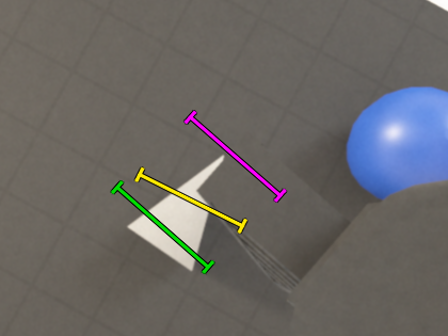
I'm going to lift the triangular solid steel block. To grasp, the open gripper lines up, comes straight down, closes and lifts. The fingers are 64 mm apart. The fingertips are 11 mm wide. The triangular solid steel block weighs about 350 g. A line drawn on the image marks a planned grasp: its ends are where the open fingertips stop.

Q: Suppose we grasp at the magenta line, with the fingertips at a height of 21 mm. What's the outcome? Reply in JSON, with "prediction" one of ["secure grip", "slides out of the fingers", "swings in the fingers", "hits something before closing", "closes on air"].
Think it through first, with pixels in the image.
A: Open fingertips: (190, 117) and (280, 195)
Way in: clear.
Between the pads: nothing. They close 3 mm to the side of it.
Answer: {"prediction": "closes on air"}
